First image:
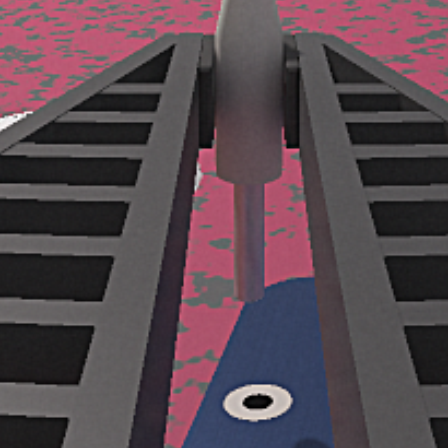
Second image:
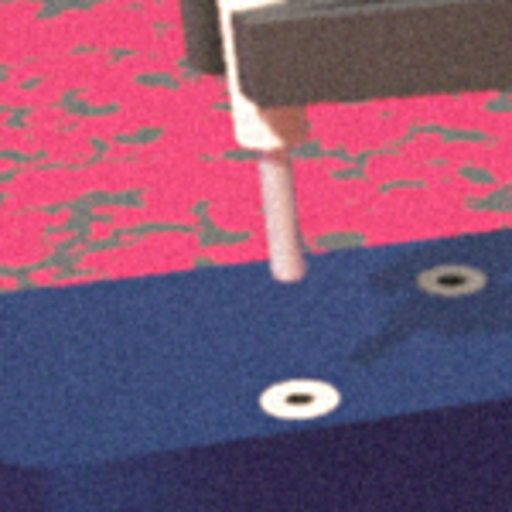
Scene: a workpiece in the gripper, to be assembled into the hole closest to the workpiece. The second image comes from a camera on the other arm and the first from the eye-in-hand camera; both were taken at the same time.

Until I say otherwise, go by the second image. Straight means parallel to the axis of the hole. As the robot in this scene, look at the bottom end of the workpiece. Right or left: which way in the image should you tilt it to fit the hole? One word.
left
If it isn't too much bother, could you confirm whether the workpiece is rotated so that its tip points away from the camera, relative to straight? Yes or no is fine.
No
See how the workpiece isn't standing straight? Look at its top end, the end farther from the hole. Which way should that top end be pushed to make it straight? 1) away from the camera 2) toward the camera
2
